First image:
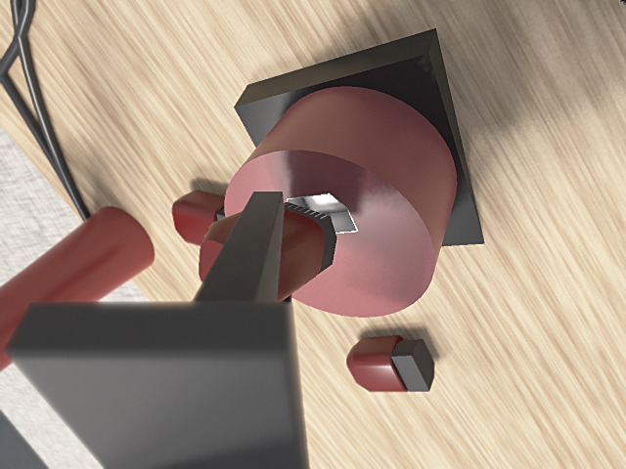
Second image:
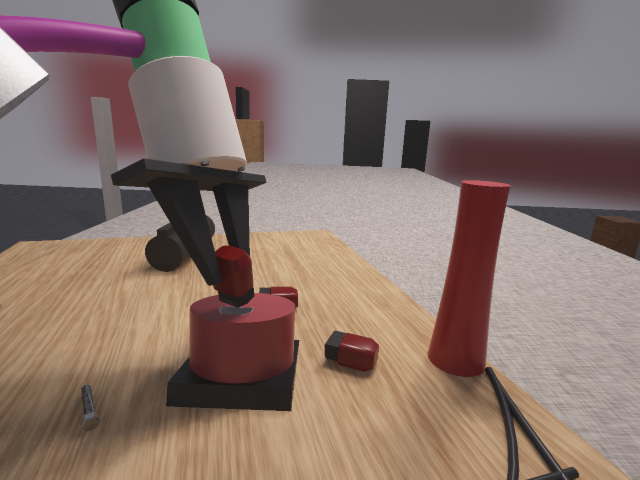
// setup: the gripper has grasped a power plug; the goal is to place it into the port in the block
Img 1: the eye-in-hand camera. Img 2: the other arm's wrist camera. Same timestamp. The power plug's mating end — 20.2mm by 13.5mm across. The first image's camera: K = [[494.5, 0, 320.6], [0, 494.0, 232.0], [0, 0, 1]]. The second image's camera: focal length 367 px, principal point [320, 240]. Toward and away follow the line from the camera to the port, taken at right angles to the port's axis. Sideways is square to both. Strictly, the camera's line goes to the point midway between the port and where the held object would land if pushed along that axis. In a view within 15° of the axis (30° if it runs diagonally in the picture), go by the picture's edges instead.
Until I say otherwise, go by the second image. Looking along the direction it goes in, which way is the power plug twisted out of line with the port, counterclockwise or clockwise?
It's twisted 23° clockwise out of line.
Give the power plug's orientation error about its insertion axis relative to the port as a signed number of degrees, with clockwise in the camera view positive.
23°
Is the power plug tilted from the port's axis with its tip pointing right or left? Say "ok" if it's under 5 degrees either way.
right
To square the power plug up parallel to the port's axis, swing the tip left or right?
left
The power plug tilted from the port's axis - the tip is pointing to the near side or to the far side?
far side
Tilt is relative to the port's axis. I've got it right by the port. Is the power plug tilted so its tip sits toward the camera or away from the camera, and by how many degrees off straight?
Tip away from the camera, 25°
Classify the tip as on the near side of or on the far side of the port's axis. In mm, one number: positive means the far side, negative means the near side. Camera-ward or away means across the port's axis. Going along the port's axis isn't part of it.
-1.2
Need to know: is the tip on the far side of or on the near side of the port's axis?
near side
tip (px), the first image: [305, 230]
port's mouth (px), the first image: [317, 215]
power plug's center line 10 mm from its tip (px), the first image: [286, 241]
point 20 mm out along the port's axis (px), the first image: [291, 262]
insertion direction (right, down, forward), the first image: [0.35, -0.66, 0.67]
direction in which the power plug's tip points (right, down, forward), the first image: [0.48, -0.27, 0.84]
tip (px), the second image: [235, 298]
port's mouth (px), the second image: [235, 310]
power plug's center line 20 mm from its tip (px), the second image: [231, 272]
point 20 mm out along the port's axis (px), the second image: [235, 279]
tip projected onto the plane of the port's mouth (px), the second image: [234, 311]
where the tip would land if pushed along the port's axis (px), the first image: [316, 212]
